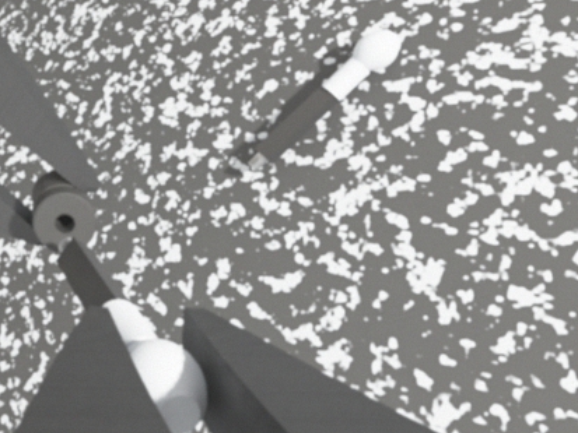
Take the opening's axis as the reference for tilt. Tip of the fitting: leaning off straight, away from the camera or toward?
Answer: Toward
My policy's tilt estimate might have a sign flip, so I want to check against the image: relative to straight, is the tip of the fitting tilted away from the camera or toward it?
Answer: The tip is tilted toward the camera.
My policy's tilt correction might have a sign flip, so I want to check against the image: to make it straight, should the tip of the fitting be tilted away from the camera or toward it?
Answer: The tip should be tilted away from the camera.
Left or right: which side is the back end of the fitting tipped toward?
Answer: Right
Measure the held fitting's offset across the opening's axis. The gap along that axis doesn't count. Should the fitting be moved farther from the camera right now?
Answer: No
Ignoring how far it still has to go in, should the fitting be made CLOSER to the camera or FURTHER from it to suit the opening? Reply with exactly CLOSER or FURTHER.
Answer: CLOSER
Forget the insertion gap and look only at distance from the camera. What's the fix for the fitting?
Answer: Move it toward the camera.
